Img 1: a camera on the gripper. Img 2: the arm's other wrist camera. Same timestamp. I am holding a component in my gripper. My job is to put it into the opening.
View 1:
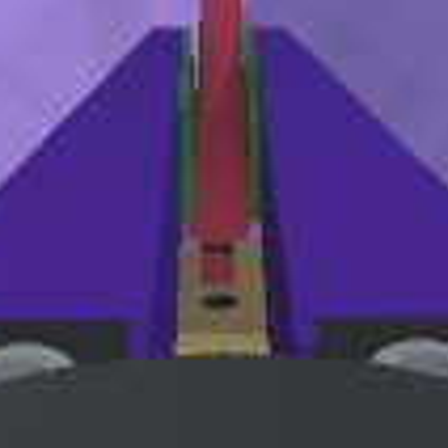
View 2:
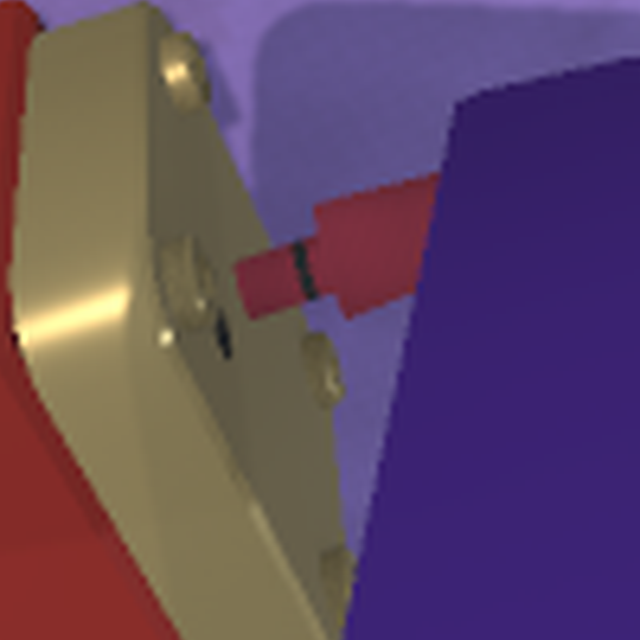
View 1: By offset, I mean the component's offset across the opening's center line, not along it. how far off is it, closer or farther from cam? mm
farther, 2.3 mm
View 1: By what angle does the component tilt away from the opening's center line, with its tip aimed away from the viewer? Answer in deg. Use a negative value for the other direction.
-1.6
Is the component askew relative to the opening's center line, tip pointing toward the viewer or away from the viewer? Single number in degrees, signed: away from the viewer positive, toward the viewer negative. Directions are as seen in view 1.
-1.6
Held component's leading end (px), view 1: (217, 280)
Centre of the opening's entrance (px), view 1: (219, 301)
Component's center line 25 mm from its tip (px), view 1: (219, 62)
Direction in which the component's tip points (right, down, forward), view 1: [-0.01, 1.00, 0.08]
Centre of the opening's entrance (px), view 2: (221, 327)
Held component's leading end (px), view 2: (243, 291)
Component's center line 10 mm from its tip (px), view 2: (396, 240)
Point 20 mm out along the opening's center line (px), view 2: (528, 225)
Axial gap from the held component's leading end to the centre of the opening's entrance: 1.6 mm
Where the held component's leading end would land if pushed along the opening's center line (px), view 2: (219, 298)
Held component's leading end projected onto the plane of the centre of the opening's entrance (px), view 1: (218, 293)
